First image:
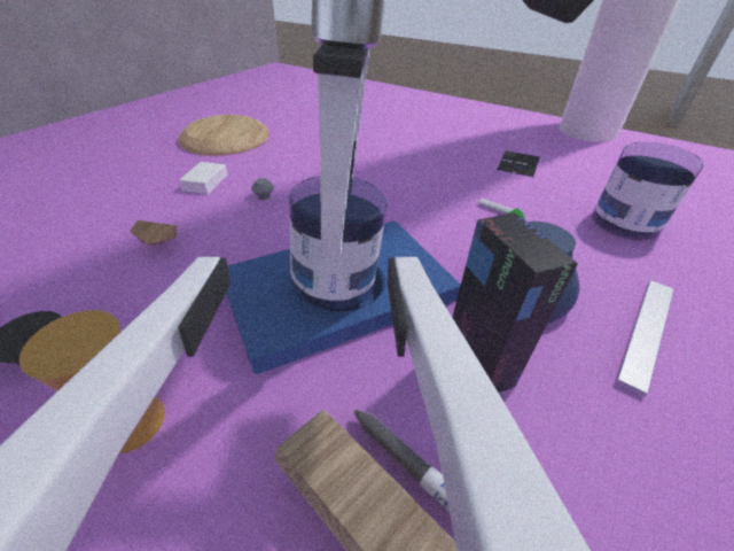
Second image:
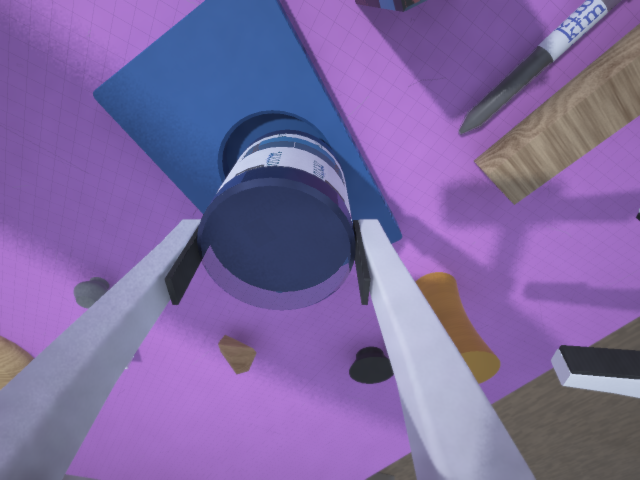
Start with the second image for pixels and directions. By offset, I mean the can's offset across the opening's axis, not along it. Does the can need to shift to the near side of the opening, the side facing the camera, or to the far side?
near

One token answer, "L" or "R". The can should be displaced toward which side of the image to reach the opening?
L

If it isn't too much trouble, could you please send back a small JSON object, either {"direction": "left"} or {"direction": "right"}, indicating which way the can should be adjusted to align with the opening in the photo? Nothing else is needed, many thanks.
{"direction": "left"}

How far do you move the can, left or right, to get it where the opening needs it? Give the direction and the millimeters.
8.2 mm left

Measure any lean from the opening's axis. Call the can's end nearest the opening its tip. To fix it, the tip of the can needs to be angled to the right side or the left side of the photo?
It needs to be angled to the left side.

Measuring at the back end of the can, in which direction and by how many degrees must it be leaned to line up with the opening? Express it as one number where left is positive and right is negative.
-2.1°

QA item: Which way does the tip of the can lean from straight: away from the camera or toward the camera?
The tip leans 4.2° away from the camera.

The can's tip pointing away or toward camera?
away

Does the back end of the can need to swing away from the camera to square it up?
Yes
